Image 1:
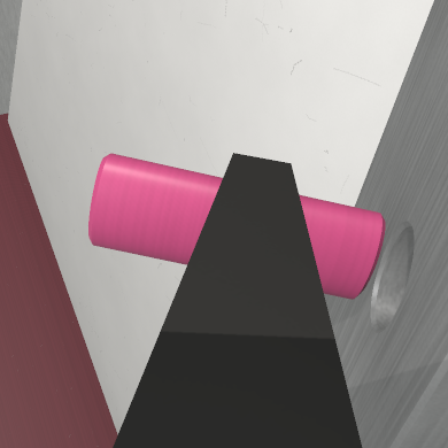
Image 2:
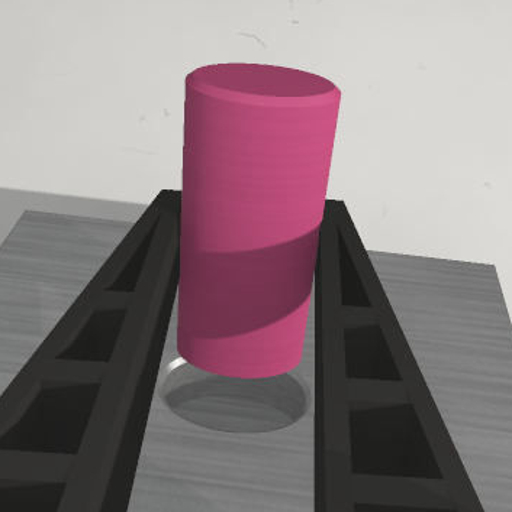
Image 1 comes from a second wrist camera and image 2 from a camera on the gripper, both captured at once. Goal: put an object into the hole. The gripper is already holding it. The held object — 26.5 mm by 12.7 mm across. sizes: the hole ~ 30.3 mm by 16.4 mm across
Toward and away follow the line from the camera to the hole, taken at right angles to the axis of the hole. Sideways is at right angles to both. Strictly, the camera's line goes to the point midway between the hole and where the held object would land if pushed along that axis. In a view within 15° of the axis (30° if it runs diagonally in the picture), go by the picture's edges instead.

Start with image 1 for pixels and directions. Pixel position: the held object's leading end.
[369, 257]
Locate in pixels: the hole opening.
[390, 277]
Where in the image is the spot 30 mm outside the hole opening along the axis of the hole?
[268, 250]
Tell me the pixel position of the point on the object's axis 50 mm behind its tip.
[169, 214]
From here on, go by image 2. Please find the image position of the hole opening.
[234, 388]
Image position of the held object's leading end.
[238, 353]
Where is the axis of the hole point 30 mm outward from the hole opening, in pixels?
[240, 280]
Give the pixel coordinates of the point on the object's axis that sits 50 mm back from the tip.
[256, 162]
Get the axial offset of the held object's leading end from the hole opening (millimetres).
4.9 mm
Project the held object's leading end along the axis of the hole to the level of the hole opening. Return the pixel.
[237, 369]
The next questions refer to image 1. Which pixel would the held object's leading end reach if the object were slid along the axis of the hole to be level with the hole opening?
[388, 261]
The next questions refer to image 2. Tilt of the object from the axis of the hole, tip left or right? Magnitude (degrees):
Left, 1.3°
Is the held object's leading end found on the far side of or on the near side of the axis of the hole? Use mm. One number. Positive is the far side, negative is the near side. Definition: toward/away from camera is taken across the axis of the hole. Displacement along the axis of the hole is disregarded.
4.5
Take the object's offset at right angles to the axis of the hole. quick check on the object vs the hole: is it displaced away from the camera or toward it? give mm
away from the camera, 4.5 mm
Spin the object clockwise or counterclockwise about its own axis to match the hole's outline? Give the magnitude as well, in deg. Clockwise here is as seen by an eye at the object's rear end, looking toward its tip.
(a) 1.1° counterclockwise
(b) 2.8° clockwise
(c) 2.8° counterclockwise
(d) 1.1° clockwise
b
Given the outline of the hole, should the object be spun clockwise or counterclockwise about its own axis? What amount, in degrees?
Clockwise, 2.8°
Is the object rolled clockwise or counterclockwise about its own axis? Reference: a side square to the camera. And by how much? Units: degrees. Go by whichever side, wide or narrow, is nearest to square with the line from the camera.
Clockwise, 1.5°
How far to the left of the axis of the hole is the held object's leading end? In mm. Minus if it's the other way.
-0.5
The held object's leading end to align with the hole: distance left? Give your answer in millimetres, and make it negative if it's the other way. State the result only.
0.5
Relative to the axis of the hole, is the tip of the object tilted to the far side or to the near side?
Far side
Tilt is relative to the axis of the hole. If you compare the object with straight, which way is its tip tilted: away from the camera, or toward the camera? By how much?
Away from the camera, 1.7 degrees
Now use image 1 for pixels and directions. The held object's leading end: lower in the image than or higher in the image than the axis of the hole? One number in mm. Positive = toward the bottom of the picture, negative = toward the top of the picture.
-3.4
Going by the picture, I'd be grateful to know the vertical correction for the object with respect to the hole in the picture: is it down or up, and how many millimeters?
Down, 3.4 mm
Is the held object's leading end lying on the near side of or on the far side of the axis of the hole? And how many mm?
Far side, 3.0 mm
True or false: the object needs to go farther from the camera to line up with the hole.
False
